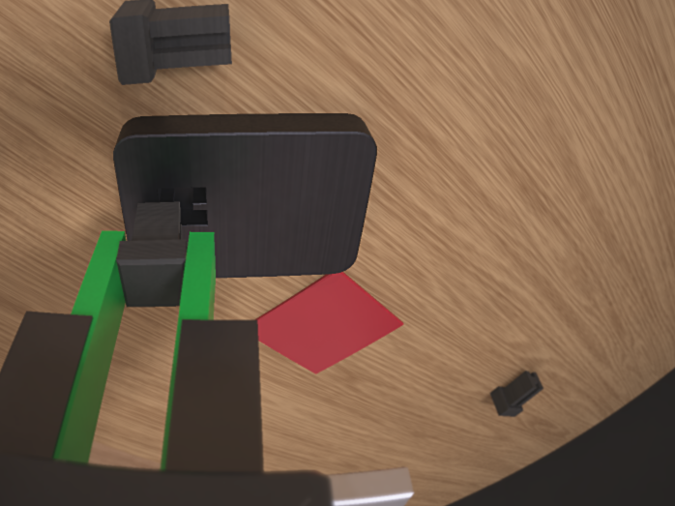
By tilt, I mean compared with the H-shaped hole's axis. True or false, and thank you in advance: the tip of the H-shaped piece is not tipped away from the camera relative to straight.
False

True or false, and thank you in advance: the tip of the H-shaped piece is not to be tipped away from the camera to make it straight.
True

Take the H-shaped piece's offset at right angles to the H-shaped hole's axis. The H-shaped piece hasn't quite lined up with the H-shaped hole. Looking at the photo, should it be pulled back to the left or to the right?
It should be pulled back to the right.

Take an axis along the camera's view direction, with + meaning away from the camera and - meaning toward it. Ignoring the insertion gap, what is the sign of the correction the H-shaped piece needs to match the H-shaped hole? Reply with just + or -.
-

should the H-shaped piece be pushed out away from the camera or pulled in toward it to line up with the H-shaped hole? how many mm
pulled in toward the camera, 4.2 mm
